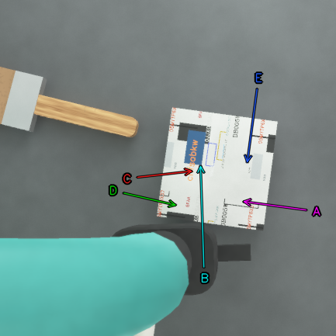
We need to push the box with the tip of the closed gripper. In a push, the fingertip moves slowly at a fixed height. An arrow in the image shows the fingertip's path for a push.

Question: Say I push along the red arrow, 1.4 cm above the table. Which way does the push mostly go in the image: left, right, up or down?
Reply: right

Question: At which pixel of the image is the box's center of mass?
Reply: (218, 169)

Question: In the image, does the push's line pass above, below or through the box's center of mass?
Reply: Through it

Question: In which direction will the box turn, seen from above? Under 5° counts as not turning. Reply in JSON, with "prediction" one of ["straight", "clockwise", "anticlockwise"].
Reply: {"prediction": "straight"}
